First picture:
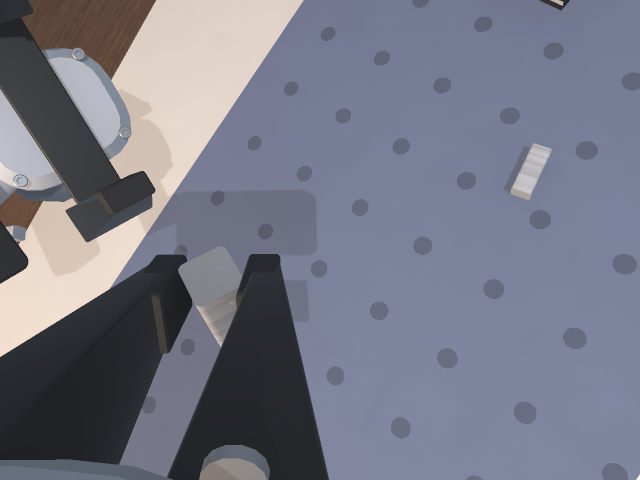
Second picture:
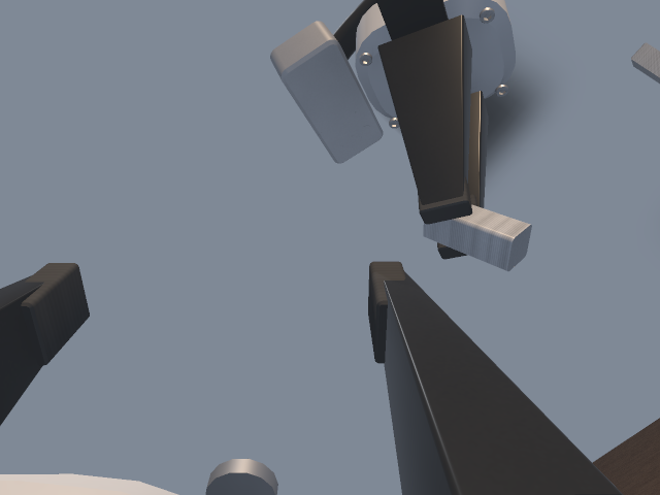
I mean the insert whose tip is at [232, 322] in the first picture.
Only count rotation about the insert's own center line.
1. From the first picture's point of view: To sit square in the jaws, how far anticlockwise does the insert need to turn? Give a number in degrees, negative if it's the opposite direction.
-31
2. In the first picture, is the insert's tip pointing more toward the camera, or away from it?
away
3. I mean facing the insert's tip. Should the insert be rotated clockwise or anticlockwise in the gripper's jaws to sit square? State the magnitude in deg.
anticlockwise, 31 deg
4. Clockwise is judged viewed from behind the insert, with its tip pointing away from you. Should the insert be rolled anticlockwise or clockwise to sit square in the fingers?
clockwise
